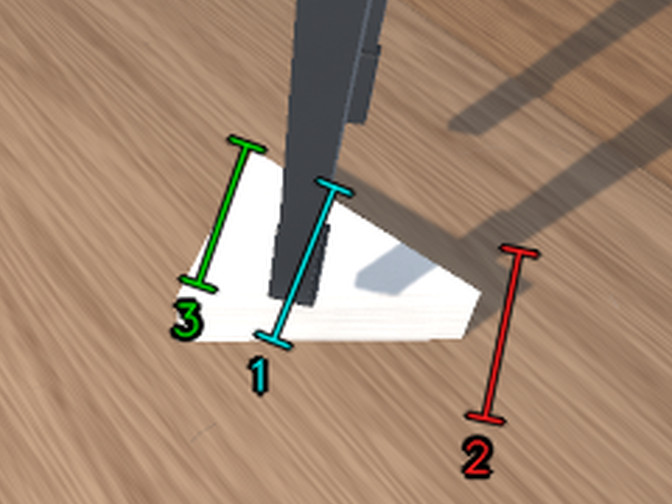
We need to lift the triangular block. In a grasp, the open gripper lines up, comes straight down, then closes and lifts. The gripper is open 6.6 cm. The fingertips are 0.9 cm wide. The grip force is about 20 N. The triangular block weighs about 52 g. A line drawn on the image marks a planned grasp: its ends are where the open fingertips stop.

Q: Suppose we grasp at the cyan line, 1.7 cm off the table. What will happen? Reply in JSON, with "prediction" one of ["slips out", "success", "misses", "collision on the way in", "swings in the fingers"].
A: {"prediction": "success"}
